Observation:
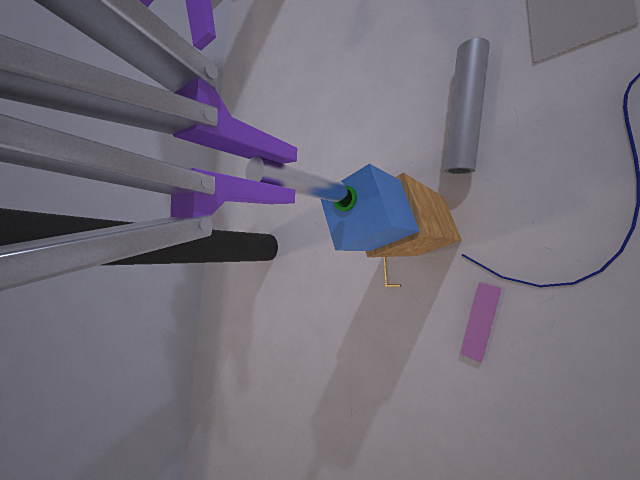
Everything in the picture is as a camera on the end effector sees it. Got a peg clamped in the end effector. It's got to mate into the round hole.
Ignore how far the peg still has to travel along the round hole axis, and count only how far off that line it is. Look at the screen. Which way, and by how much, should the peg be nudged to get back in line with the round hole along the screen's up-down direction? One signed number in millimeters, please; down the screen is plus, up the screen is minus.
+3.4 mm

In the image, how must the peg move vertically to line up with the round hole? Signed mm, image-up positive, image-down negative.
-3.4 mm

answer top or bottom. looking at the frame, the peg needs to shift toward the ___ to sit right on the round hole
bottom

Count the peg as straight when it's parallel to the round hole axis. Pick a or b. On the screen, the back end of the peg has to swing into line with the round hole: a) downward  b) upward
b

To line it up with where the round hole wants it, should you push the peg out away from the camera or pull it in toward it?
Push out

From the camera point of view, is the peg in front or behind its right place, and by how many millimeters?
In front, 5.0 mm
